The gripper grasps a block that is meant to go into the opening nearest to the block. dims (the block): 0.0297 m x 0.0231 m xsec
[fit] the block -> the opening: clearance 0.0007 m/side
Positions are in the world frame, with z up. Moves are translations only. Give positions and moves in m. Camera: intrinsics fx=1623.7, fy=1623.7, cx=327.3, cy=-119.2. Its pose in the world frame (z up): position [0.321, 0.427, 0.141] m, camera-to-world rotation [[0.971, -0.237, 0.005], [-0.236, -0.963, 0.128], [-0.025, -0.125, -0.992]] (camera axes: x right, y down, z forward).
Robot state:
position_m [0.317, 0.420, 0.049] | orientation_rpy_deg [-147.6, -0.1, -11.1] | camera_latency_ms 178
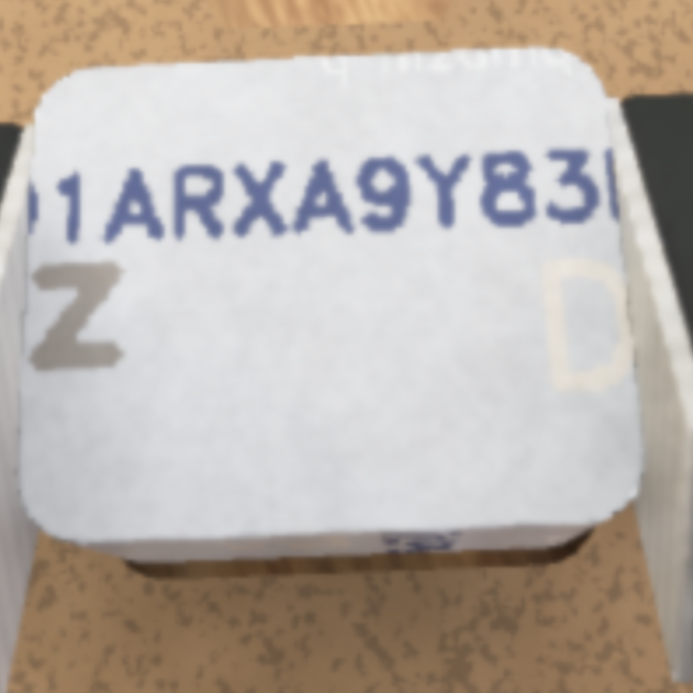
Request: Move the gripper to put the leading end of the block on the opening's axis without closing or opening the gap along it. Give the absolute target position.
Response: [0.317, 0.420, 0.049]

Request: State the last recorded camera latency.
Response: 178 ms
